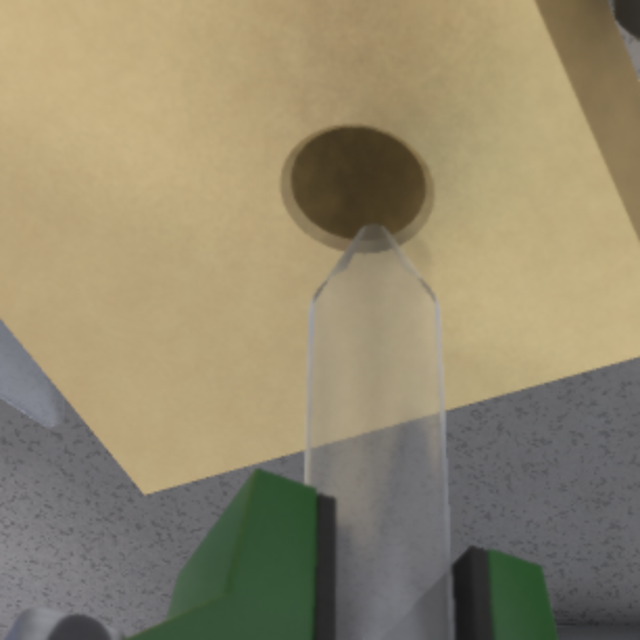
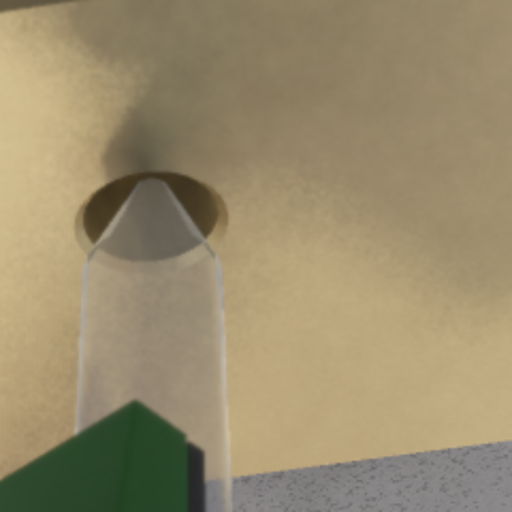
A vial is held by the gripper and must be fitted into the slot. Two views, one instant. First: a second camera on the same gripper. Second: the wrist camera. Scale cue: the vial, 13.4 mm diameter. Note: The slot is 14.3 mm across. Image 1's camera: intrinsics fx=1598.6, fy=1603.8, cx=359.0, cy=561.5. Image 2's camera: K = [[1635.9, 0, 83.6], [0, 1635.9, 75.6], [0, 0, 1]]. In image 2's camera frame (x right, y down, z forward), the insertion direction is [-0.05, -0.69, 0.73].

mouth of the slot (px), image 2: [151, 224]
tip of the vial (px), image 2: [152, 190]
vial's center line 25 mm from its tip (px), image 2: [151, 379]
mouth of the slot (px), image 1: [357, 191]
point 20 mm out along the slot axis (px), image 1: [335, 317]
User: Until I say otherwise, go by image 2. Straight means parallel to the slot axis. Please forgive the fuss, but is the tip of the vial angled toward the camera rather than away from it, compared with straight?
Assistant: No
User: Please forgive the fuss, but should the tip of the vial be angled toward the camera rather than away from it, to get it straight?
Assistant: Yes
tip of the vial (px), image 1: [373, 236]
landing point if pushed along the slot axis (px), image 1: [374, 234]
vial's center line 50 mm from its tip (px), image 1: [376, 616]
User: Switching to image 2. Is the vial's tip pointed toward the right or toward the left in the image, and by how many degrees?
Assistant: Toward the right, 4°
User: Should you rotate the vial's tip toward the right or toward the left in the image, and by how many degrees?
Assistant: Toward the left, 4°
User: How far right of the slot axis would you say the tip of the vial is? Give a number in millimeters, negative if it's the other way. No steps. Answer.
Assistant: 0
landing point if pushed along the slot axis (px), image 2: [151, 187]
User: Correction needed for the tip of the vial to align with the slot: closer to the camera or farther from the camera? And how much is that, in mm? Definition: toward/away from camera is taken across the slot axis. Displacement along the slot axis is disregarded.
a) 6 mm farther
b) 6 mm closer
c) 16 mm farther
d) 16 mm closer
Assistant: a
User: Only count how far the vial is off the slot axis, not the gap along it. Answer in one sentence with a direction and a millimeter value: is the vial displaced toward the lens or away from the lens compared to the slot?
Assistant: It is displaced 6 mm toward the lens.
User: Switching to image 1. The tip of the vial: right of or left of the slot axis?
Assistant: right
